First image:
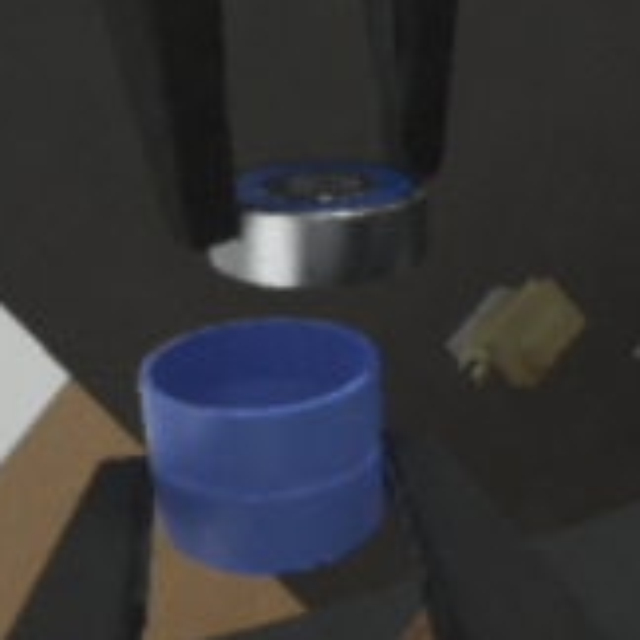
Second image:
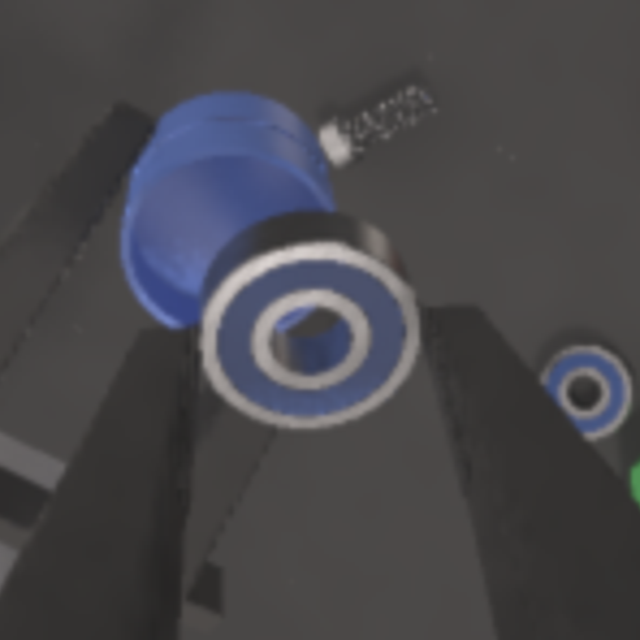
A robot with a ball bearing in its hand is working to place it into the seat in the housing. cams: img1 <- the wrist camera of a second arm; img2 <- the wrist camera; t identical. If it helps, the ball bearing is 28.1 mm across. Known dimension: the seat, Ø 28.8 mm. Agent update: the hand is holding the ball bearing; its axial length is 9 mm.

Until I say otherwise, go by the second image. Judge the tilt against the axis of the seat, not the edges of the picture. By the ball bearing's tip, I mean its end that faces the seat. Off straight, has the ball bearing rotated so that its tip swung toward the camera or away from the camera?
Toward the camera
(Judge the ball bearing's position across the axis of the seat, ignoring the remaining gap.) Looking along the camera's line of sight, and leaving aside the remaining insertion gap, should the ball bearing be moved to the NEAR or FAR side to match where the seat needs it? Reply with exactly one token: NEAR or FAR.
NEAR
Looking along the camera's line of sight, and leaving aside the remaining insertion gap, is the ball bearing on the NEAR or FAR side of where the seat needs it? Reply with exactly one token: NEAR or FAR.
FAR
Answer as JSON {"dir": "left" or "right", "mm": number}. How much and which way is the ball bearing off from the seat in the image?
{"dir": "right", "mm": 9.6}
